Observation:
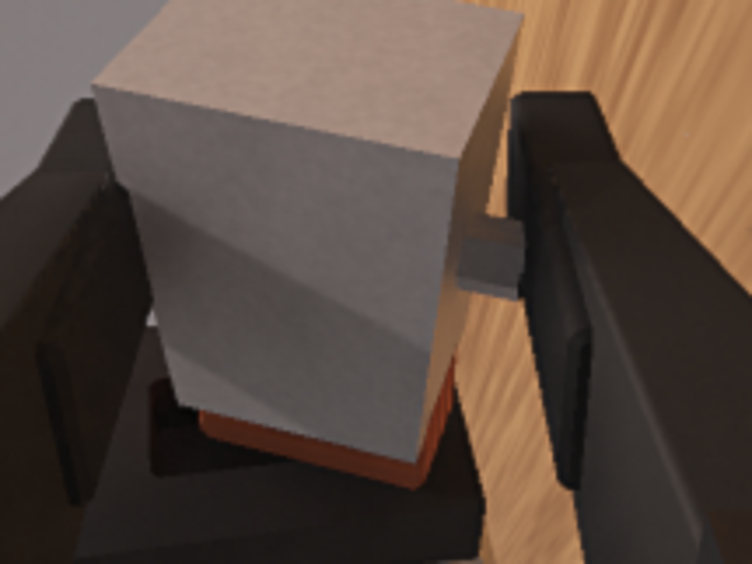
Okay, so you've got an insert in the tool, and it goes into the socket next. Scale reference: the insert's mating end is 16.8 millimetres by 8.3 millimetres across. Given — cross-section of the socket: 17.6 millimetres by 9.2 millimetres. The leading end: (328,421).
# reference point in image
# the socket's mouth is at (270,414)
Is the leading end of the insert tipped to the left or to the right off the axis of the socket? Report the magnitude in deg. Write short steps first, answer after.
Leading end at (328,421)
30 mm back along its center line: (322,71)
If it were straight, that would be at (324,85)
The difference has a component of 0.7 px to the left
At about 17.95 px/mm, that's 0.7 / 17.95 = 0.0 mm
Its rear end leans asin(0.0 / 30) = 0° that way
Answer: 0°
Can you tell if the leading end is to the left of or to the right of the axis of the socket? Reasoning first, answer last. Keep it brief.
Leading end at (328,421), socket at (270,414)
Gap along the axis ≈ 0.7 mm
Pushed straight in, it lands at (329,427)
Its miss has a component of 58.4 px to the right
Scale that way ≈ 13.54 px/mm
Offset = 58.4 / 13.54 = 4.3 mm
Answer: right
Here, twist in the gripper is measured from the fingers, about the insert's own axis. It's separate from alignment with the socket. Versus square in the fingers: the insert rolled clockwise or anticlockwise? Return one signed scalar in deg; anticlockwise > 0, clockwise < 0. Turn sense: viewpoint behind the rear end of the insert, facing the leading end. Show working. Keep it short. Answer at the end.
Across its leading end, its midline runs from (228,396) to (432,447)
Square in the fingers, that would run from (219,422) to (436,421)
So it's rolled about 18° clockwise
Answer: -18
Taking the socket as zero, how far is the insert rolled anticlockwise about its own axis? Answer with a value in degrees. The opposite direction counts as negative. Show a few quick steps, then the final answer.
Across its leading end, its midline runs from (228,396) to (432,447)
Matched to the socket, that would run from (219,434) to (434,409)
So it's rolled about 26° clockwise
Answer: -26
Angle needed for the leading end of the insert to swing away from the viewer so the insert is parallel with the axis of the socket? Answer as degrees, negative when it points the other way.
3
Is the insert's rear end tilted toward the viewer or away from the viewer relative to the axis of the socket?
away
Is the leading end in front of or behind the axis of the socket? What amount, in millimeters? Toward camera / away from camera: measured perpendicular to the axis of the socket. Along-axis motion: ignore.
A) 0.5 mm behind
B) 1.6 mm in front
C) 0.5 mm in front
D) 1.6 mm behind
B
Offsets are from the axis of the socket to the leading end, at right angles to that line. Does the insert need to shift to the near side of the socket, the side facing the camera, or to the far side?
far
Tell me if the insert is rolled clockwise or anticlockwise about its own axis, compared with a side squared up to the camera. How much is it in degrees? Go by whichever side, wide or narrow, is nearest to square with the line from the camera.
clockwise, 20°
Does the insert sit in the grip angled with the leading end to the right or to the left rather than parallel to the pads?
left
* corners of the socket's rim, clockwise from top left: (148,380), (377,356), (395,449), (149,479)
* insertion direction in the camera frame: [-0.06, 0.72, 0.69]
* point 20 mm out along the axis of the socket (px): (255,213)
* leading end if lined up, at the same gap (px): (269,408)
